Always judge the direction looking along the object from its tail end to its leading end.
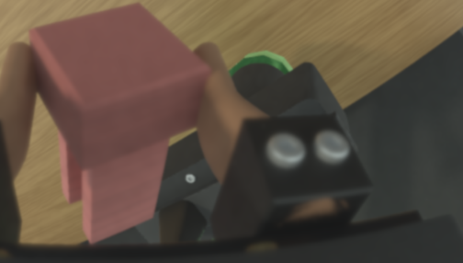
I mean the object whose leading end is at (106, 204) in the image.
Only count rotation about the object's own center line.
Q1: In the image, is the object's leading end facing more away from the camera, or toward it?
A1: away
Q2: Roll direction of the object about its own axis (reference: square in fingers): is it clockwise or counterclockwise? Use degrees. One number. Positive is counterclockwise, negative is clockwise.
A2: 26
